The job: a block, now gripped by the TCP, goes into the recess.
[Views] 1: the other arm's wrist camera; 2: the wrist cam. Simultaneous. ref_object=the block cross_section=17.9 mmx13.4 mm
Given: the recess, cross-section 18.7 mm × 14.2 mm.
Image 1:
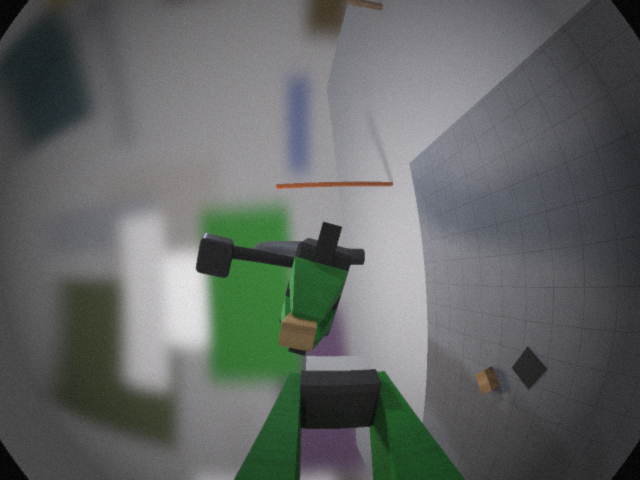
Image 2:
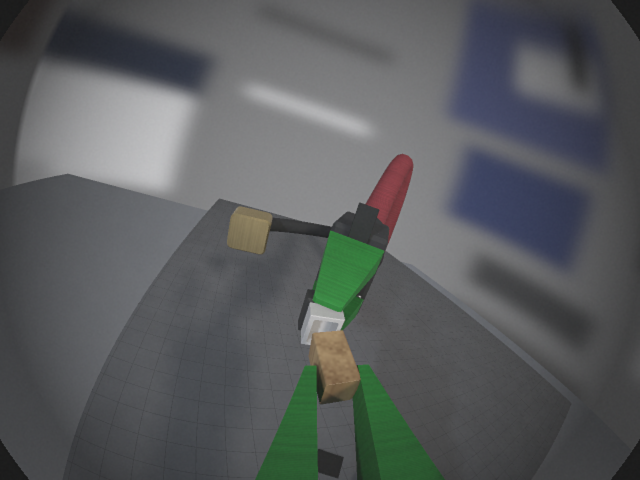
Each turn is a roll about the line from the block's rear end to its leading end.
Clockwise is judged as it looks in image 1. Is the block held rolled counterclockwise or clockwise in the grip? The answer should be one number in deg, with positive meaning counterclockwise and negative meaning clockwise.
6
